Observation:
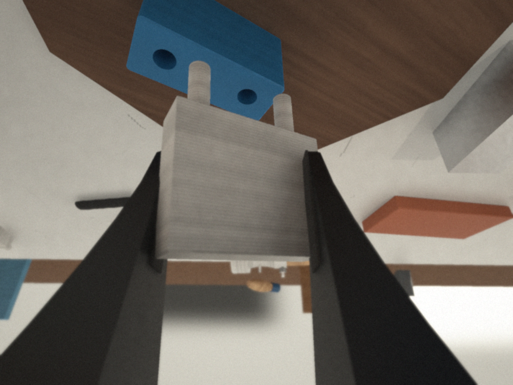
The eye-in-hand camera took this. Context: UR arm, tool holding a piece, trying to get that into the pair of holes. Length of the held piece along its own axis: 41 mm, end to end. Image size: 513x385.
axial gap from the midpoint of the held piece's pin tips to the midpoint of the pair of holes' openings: 4.2 mm
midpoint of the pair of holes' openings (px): (208, 79)

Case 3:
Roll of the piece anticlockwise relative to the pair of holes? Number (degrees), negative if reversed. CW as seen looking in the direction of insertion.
-1

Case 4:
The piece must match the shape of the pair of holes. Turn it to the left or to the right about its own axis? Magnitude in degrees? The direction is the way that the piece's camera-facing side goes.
1 deg left

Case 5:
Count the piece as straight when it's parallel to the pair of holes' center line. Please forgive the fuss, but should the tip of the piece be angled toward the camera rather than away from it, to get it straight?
No

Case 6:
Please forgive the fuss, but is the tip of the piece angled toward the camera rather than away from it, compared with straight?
Yes

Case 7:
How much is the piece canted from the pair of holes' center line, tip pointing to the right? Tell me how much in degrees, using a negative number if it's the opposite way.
-4
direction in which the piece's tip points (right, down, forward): [-0.04, -0.94, 0.33]

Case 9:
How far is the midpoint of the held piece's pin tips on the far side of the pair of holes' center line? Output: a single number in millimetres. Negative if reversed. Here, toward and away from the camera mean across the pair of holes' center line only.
-3.7

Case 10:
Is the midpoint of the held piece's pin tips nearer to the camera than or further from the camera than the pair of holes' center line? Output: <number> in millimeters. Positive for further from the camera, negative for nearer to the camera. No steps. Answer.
-3.7

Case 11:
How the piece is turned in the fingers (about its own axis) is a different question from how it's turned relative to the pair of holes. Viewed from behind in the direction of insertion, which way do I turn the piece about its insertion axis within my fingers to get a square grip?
Anticlockwise

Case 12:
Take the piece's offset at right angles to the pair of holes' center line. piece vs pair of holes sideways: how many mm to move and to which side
8.6 mm, left

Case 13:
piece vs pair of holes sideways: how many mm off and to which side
8.6 mm, right
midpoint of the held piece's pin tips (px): (244, 83)
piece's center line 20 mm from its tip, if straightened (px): (242, 151)
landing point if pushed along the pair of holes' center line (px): (244, 71)
